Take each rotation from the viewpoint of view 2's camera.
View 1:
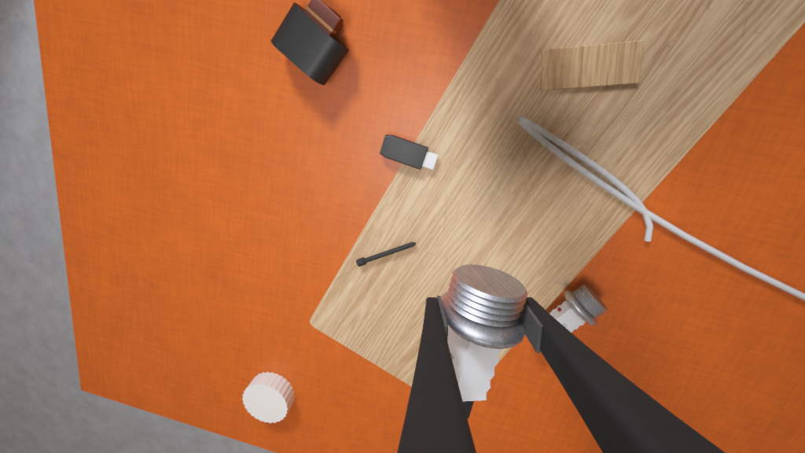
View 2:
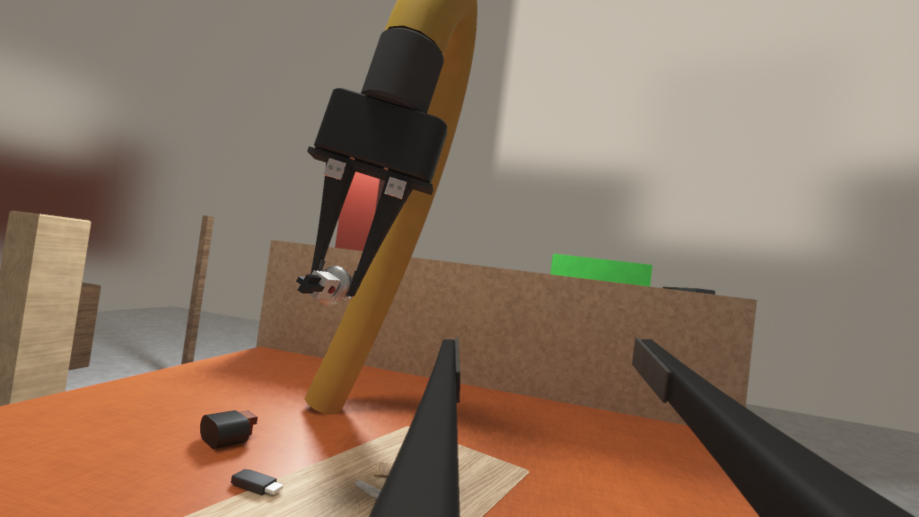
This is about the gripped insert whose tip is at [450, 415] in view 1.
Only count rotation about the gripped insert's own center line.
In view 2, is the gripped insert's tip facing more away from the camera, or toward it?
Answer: Toward

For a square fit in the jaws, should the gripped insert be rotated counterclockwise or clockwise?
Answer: Counterclockwise

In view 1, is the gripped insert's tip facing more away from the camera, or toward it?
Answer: Away

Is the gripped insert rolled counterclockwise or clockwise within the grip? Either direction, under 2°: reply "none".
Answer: Clockwise
